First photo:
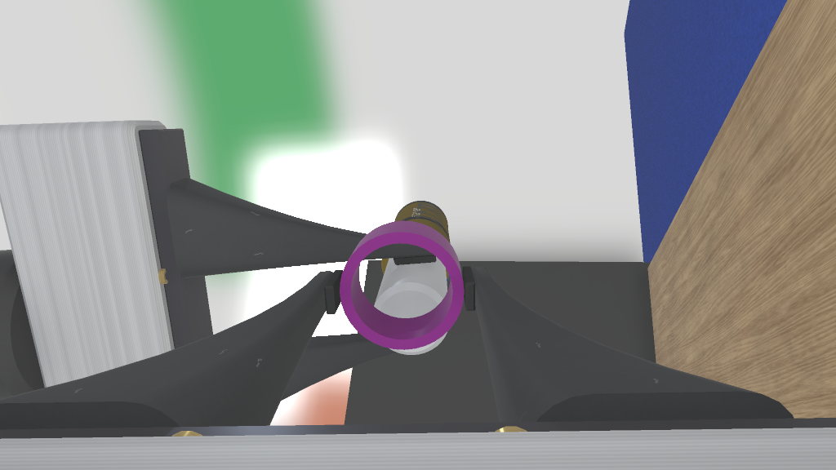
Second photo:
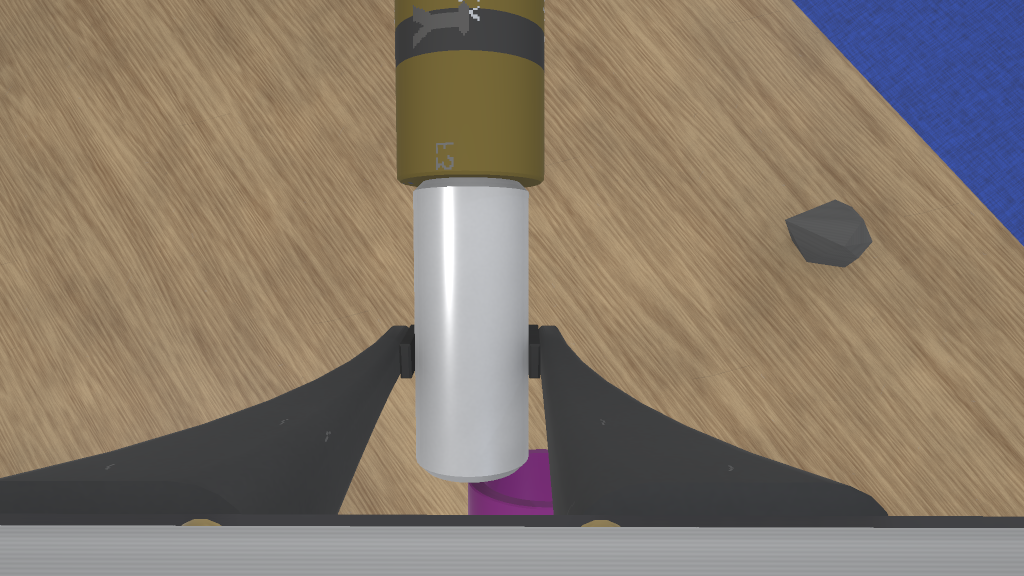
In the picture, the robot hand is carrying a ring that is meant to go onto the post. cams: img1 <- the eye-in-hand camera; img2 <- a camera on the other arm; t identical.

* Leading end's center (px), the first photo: (404,275)
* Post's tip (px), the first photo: (410,321)
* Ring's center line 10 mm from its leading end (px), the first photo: (402,286)
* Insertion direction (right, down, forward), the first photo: [0.03, -0.23, 0.97]
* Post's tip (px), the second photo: (472,464)
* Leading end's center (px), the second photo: (544,474)
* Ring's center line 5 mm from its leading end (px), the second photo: (544,496)
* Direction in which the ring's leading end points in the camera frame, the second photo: [0.00, -1.00, -0.07]
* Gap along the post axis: 2 mm
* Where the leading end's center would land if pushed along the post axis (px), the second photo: (544,466)
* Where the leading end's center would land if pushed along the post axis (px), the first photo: (405,273)

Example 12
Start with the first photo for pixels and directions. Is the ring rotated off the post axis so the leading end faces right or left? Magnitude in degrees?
0.0°

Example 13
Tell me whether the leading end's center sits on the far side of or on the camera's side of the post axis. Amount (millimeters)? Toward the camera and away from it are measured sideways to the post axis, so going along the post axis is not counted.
16 mm to the camera's side

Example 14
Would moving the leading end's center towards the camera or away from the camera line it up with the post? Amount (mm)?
16 mm away

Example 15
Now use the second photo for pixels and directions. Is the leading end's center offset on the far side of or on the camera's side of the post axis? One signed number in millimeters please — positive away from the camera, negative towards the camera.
-1

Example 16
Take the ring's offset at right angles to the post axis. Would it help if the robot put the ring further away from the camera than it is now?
Yes
